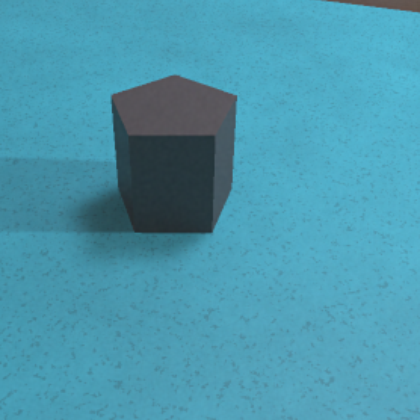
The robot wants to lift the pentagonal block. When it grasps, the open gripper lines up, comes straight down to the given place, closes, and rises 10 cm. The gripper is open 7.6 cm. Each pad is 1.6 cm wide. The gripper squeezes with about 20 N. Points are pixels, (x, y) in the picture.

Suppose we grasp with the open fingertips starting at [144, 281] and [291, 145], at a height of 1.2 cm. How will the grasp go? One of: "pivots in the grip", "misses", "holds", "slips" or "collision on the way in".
slips
